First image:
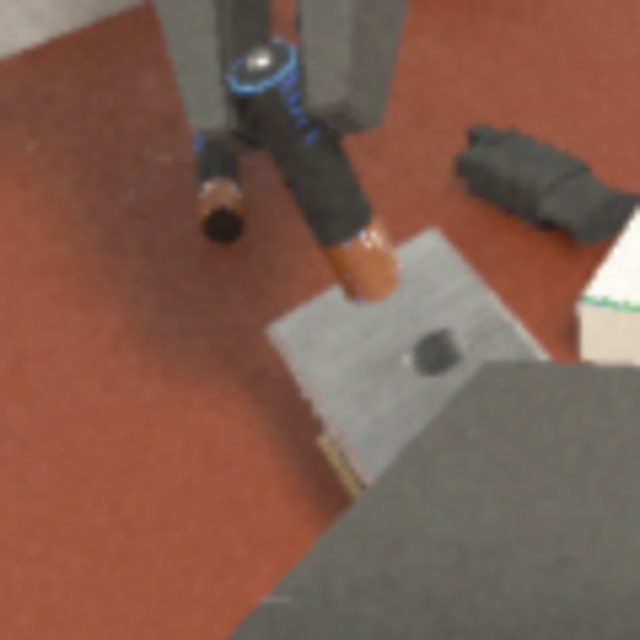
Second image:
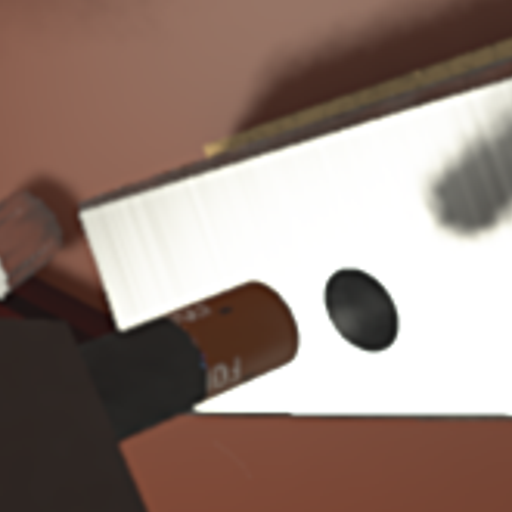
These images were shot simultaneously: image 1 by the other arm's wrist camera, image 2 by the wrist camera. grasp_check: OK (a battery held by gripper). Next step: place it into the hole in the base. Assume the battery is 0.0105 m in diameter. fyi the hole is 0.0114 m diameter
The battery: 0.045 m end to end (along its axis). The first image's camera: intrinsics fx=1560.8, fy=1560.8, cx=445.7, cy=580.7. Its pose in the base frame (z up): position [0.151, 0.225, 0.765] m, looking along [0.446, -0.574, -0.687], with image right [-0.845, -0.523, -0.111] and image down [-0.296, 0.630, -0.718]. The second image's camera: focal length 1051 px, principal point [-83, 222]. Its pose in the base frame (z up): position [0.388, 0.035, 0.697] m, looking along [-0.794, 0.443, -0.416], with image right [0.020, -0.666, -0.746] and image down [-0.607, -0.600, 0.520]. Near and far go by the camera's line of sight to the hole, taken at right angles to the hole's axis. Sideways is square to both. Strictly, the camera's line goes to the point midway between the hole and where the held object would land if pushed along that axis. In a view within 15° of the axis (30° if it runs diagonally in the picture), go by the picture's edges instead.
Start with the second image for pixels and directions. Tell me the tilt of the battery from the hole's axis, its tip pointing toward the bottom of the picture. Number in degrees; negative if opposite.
1

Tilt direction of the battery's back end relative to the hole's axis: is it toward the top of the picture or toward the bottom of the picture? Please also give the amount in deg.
1° up

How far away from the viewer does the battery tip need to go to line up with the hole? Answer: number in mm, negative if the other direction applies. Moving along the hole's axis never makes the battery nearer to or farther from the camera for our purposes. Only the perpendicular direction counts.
4

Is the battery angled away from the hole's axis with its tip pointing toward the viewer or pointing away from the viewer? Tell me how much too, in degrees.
3° toward

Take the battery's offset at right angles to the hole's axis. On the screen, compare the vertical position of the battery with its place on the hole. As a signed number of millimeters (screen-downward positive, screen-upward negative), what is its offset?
-3 mm

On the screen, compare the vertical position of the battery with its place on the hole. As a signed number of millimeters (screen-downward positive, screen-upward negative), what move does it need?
+3 mm

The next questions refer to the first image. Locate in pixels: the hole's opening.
[437, 352]

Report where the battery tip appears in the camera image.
[373, 282]

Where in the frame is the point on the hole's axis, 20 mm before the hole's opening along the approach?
[394, 264]

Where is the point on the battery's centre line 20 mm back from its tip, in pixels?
[326, 190]

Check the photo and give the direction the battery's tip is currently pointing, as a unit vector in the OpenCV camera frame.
[0.33, 0.57, 0.76]

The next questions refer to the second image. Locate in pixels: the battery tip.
[268, 322]

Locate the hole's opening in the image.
[360, 310]

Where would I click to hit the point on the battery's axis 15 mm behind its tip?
[160, 368]

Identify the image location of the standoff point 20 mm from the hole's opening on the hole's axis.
[238, 367]

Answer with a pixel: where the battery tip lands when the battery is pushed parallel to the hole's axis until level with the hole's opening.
[371, 275]

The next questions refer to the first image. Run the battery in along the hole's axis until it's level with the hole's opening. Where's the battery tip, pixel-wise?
[410, 354]

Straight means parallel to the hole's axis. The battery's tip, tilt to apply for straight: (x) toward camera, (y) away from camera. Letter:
x

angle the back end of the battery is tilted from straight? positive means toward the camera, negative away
+3°

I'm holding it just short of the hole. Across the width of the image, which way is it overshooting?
To the left.
